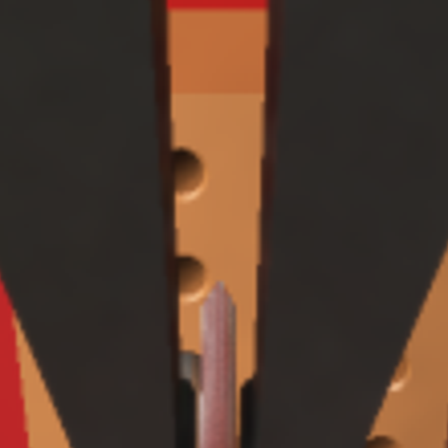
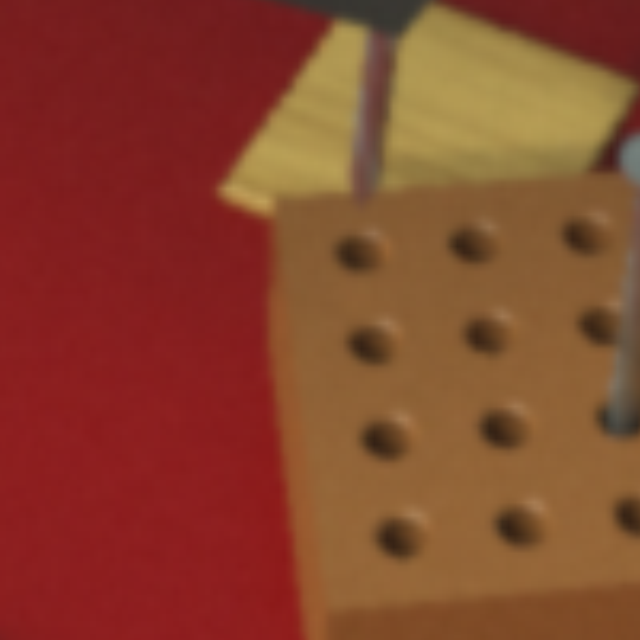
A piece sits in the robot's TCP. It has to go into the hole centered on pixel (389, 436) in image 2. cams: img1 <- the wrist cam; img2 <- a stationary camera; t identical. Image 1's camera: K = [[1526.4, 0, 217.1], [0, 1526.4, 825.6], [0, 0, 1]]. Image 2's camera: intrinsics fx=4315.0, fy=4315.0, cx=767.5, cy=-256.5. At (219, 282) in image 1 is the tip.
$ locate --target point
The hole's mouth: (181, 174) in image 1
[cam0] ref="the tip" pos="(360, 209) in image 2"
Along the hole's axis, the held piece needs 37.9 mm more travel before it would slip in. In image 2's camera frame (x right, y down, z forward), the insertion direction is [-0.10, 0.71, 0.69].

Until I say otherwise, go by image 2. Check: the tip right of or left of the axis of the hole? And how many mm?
left, 5.1 mm

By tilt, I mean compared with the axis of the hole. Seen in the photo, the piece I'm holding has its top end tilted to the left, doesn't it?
No

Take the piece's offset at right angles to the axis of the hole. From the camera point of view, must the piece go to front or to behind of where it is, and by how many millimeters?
To front, 4.3 mm

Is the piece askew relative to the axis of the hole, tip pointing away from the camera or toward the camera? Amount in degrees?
toward, 0.3°

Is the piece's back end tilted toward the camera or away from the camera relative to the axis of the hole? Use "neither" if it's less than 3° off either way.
neither
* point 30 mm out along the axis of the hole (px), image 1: (177, 285)
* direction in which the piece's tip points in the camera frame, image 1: [0.00, -0.76, 0.65]
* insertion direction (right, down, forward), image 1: [0.00, -0.73, 0.68]
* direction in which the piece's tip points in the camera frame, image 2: [-0.15, 0.71, 0.68]
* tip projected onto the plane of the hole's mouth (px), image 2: (349, 405)
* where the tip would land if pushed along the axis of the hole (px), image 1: (219, 141)
